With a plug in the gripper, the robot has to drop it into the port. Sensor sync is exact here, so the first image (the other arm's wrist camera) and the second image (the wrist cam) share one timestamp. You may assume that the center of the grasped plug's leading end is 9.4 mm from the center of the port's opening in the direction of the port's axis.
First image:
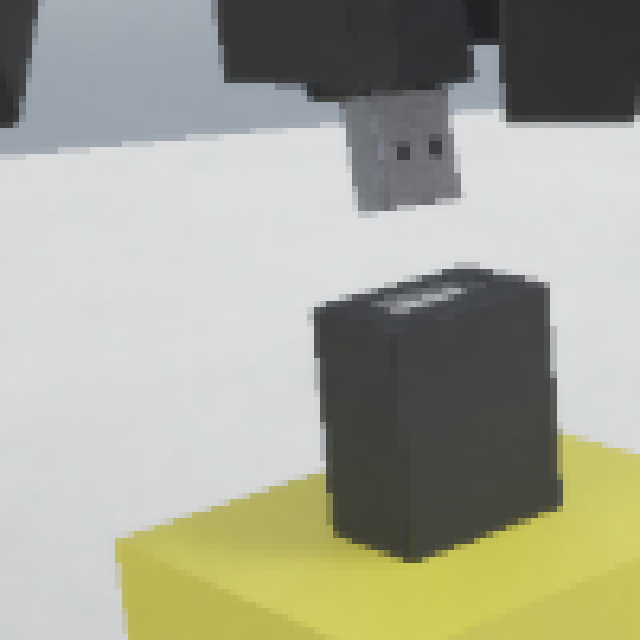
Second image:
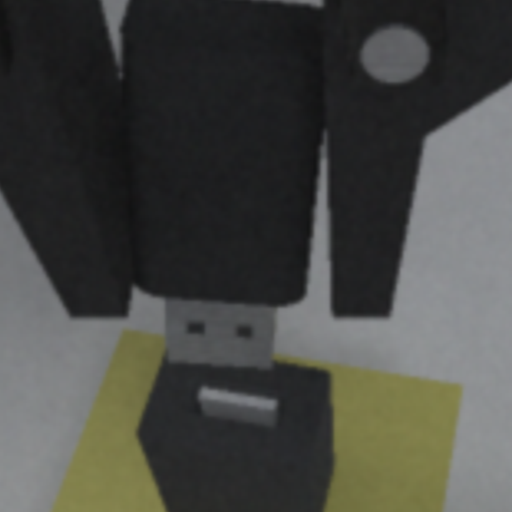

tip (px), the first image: (411, 207)
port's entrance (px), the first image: (430, 294)
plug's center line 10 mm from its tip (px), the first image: (396, 111)
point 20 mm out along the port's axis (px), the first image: (416, 104)
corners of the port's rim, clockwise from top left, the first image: (367, 304), (460, 277), (492, 284), (398, 311)
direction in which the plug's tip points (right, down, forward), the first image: [0.16, 0.99, 0.03]
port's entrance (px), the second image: (235, 401)
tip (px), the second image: (220, 352)
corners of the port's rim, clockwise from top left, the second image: (191, 376), (289, 392), (280, 428), (179, 410)
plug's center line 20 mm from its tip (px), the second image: (224, 211)
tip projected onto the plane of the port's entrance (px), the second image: (229, 394)
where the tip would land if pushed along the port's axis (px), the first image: (418, 295)

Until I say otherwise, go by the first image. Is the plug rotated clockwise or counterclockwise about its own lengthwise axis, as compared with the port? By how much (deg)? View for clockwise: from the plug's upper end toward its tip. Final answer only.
11° counterclockwise

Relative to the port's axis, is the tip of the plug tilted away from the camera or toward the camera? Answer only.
toward

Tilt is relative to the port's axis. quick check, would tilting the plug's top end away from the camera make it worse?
yes

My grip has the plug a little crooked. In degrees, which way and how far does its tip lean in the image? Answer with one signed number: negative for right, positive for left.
-5°

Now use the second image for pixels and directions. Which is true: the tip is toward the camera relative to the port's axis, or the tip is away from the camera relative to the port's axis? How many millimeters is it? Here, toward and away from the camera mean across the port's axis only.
1 mm away

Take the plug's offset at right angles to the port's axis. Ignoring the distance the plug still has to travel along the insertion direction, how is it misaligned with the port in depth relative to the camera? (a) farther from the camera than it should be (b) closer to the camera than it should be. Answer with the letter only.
a
